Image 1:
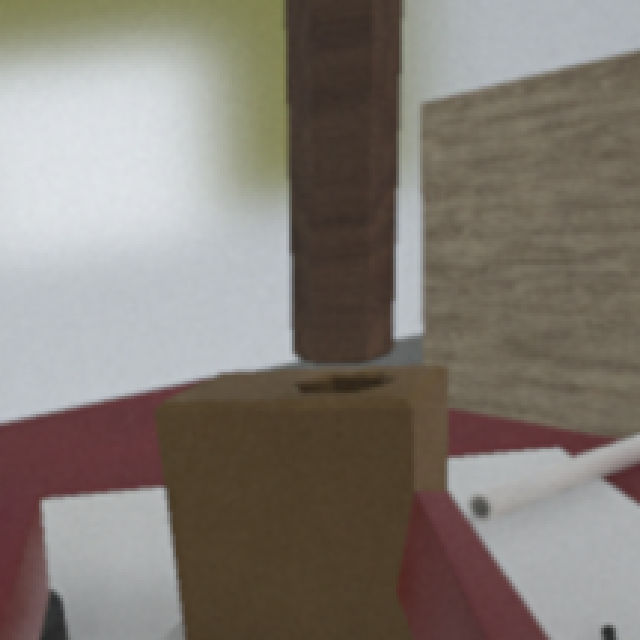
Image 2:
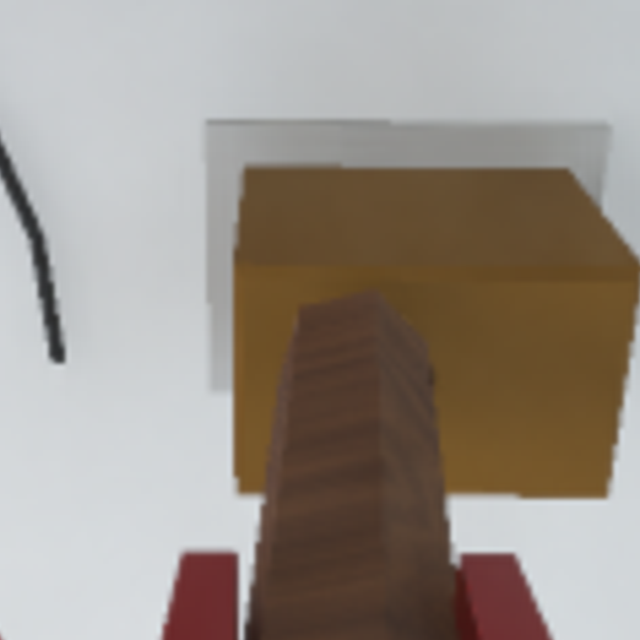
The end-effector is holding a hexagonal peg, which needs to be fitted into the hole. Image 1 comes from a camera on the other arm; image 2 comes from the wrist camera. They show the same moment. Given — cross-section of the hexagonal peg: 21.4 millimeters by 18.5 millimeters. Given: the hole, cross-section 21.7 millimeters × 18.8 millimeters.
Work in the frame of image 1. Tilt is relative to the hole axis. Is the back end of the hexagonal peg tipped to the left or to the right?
right
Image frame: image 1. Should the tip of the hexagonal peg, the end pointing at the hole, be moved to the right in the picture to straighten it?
Yes
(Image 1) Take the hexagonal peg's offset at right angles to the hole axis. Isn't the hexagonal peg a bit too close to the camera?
Yes
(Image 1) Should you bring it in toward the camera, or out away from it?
Out away from it
